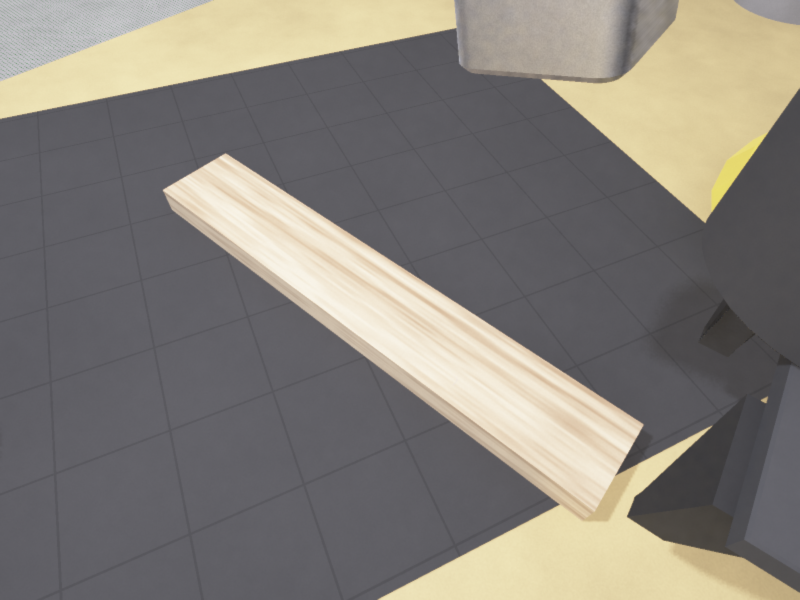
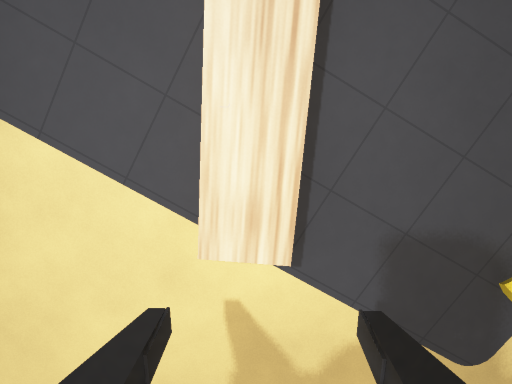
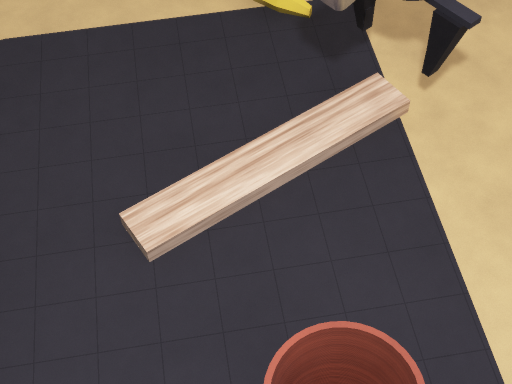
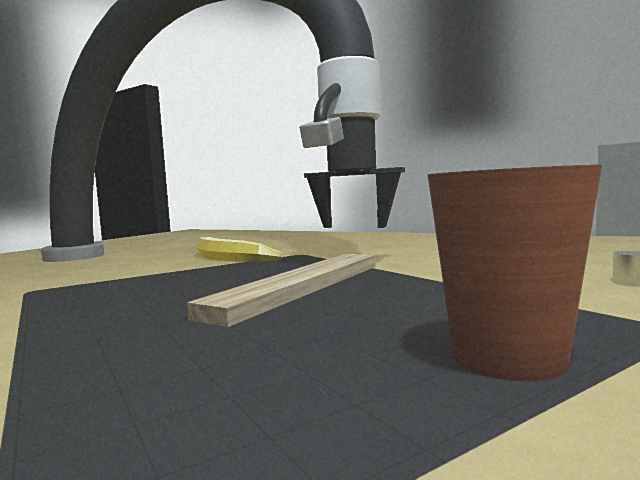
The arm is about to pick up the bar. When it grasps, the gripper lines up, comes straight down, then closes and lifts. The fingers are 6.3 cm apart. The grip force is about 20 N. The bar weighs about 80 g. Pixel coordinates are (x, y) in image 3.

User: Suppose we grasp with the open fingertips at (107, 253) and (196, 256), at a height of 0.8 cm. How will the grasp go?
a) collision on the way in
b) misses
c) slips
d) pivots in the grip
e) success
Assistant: c
